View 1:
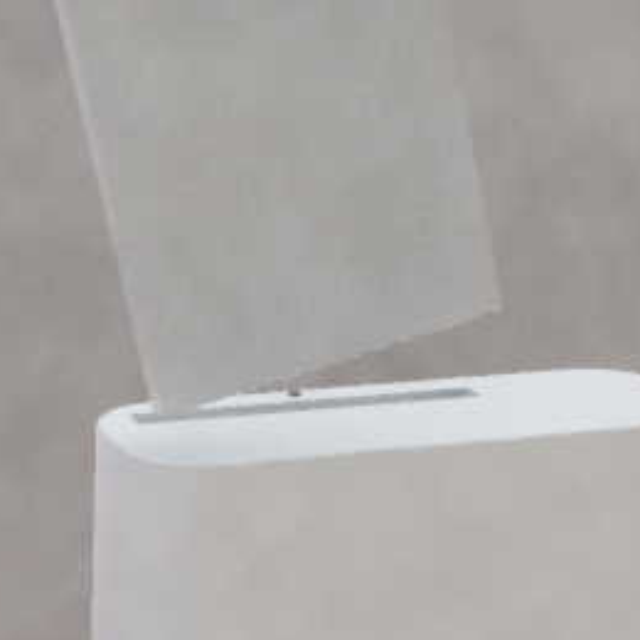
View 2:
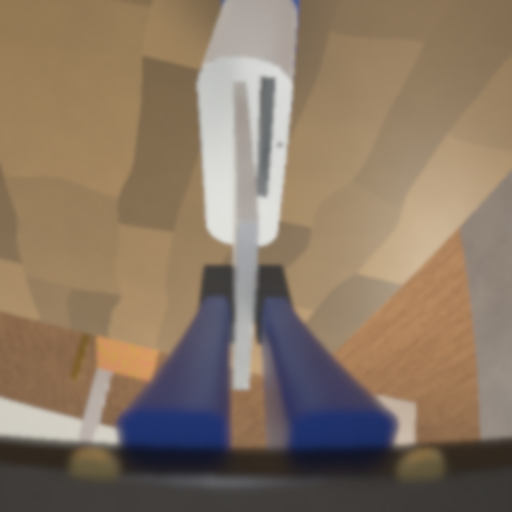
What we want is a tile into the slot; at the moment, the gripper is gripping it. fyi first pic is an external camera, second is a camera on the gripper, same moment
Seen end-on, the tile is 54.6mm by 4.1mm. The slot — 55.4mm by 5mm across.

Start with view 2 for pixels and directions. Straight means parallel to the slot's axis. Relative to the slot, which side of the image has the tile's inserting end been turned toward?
Left

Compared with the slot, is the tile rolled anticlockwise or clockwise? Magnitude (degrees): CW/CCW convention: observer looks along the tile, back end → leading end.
Anticlockwise, 0.6 deg

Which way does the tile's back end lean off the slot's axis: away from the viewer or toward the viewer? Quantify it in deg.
Toward, 13.5 deg

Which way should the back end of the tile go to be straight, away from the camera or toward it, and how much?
Away from the camera, 13.5 degrees.
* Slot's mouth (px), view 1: x=309, y=405
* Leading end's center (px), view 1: x=331, y=360
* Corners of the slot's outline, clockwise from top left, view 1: x=126, y=414, x=467, y=387, x=482, y=396, x=138, y=424
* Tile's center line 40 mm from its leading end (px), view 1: x=272, y=83
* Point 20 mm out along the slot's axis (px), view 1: x=316, y=272
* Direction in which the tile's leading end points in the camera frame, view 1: [0.21, 0.92, 0.32]
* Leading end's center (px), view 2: x=239, y=156
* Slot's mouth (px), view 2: x=264, y=143
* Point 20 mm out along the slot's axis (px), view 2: x=259, y=182
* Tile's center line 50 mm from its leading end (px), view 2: x=242, y=252
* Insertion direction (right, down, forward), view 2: [0.18, -0.86, 0.48]
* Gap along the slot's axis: 8.9 mm
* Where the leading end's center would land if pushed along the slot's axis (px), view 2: x=242, y=139
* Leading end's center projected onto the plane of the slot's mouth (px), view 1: x=328, y=420
